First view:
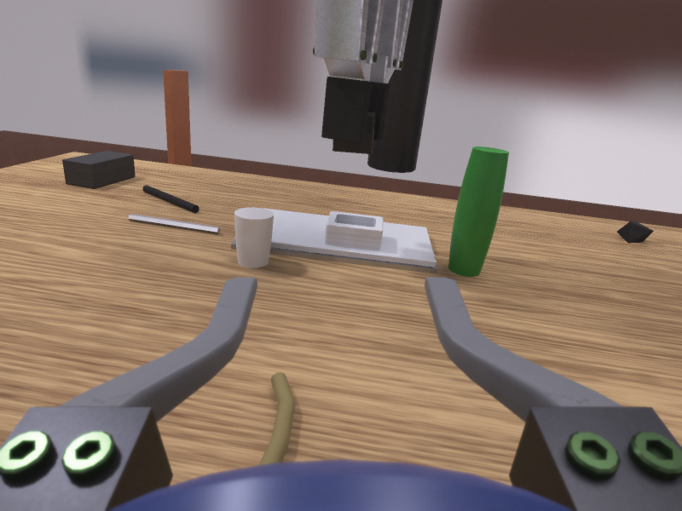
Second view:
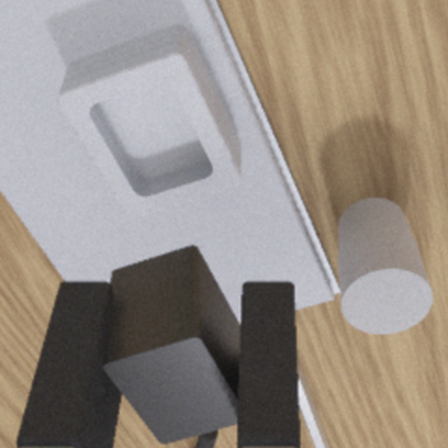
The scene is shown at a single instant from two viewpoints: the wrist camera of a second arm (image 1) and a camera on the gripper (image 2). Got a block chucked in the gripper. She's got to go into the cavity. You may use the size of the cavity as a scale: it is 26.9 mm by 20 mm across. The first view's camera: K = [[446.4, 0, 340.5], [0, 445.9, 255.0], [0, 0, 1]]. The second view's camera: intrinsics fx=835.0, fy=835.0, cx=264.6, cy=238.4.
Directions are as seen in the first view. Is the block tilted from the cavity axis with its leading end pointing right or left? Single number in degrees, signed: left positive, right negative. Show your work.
Leading end at [353, 149]
10 mm back along its center line: [354, 133]
If it were straight, that would be at [354, 133]
The difference has a component of 0.6 px left
At about 1.65 px/mm, that's 0.6 / 1.65 = 0.4 mm
Its tail end leans asin(0.4 / 10) = 2° that way, so its leading end points right
So: -2
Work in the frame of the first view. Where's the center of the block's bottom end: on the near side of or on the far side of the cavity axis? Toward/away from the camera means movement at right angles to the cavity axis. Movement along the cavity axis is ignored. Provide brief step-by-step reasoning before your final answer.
The first view: leading end at [353, 149], cavity at [355, 220]
The second view: leading end at [178, 300], cavity at [152, 142]
Let g be the gap along the axis, d the offset away from the first view's camera, and s the offset to the right in the first view
s ≈ -6.6 mm
In the first view it looks 42.7 mm out along the axis: 0.95 g + 0.31 d = 42.7
In the second view it looks 8.7 mm across the axis (right is positive): -0.83 d - 0.55 s = 8.7
Solving: g = 46.9 mm, d = -6.1 mm
So: Near side
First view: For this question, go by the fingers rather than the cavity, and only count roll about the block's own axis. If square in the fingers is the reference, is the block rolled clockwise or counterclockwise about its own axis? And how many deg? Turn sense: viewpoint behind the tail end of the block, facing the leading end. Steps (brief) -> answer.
Across its leading end, its midline runs from [333, 148] to [372, 151]
Square in the fingers, that would run from [335, 147] to [370, 152]
So it's rolled about 19° counterclockwise
So: Counterclockwise, 19°
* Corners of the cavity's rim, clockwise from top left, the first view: [337, 213], [376, 218], [375, 227], [334, 222]
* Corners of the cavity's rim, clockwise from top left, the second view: [84, 107], [168, 78], [216, 174], [138, 199]
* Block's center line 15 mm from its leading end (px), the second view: [178, 362]
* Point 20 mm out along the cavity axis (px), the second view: [145, 196]
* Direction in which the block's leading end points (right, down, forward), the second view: [-0.08, -0.65, 0.75]
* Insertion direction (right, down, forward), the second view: [-0.02, -0.64, 0.76]
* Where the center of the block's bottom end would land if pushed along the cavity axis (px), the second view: [189, 156]
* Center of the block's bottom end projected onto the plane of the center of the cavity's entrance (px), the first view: [345, 222]
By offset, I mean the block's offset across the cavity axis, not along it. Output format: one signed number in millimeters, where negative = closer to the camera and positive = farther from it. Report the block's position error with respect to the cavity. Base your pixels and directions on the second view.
2.5
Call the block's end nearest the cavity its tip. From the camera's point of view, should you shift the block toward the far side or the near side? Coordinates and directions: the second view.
The near side
